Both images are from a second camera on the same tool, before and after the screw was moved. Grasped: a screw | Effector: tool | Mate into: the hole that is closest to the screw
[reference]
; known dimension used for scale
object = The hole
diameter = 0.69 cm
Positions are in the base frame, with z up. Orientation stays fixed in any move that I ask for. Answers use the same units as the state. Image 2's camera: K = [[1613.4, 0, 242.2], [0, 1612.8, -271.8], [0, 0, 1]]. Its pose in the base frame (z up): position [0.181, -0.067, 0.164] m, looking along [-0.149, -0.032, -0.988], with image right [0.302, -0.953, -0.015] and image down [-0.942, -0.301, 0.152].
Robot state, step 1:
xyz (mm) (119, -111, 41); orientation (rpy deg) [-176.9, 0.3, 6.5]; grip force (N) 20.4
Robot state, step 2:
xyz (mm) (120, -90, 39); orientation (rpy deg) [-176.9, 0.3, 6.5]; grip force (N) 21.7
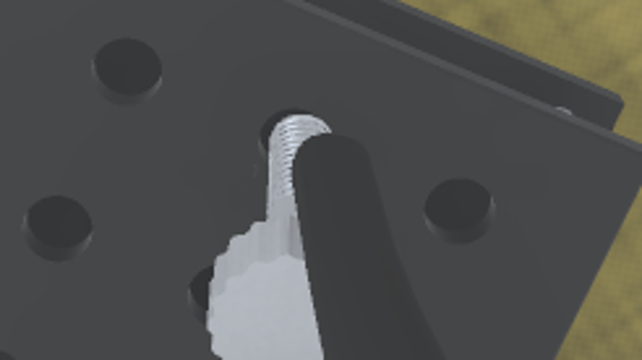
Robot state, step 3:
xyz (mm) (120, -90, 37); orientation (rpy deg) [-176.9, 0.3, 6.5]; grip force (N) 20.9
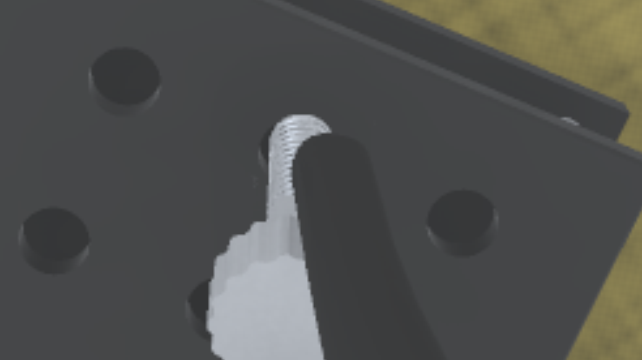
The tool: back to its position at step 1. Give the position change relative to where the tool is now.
(-1, -21, 4)
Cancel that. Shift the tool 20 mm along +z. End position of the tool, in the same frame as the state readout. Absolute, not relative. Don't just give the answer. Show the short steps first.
Now at (120, -90, 37)
Move by (0, 0, 20)
x: 120 + 0 = 120
y: -90 + 0 = -90
z: 37 + 20 = 57
Final answer: (120, -90, 57)
